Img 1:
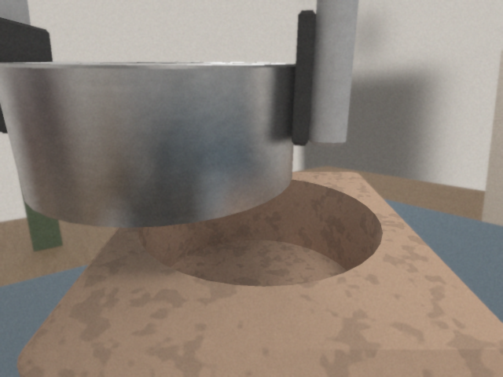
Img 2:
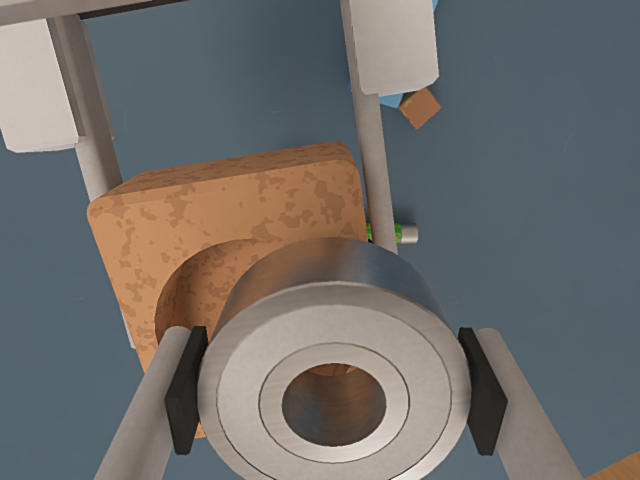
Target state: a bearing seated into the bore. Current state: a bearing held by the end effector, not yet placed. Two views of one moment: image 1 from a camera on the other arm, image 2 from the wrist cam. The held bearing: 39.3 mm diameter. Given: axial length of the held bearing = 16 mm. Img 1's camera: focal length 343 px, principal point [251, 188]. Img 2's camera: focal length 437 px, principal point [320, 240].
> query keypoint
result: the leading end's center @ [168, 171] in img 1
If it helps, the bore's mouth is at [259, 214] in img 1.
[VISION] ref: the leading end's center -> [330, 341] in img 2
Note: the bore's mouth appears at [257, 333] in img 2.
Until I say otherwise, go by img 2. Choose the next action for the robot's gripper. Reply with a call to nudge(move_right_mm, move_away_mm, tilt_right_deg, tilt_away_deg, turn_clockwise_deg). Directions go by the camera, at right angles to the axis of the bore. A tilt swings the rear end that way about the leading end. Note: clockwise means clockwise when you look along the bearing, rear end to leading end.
nudge(-13.7, 5.3, 0, 0, 0)
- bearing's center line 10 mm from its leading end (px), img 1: [162, 107]
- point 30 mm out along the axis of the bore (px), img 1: [261, 21]
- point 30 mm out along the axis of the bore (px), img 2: [228, 459]
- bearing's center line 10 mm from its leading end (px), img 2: [332, 378]
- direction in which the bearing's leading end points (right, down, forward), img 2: [-0.01, -0.36, 0.93]
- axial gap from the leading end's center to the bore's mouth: 8 mm
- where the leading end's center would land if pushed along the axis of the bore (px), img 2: [329, 316]
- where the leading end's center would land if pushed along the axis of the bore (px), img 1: [172, 218]
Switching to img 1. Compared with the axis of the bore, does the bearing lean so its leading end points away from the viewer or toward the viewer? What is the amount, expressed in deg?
0°
